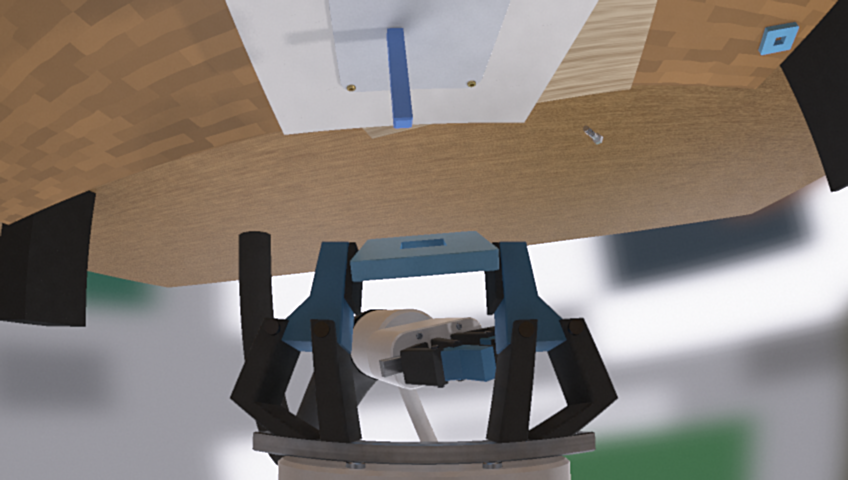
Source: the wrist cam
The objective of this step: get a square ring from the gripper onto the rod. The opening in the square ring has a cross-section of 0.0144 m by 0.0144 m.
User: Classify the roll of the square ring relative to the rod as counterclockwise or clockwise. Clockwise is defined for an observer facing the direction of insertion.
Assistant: Counterclockwise
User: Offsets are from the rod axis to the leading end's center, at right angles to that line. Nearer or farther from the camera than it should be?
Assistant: nearer
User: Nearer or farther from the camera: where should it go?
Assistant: farther
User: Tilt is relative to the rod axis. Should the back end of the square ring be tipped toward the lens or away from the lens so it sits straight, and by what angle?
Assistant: Toward the lens, 22°
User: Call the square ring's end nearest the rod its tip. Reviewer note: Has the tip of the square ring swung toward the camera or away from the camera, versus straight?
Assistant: The tip has swung 22° toward the camera.
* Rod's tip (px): [403, 124]
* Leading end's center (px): [422, 243]
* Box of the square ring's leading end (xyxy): [348, 230, 499, 261]
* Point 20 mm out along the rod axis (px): [407, 169]
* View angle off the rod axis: 59°
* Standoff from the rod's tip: 51 mm
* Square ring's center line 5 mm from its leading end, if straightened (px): [424, 258]
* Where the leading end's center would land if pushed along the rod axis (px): [408, 110]
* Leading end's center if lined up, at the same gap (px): [415, 250]
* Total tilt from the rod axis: 22°
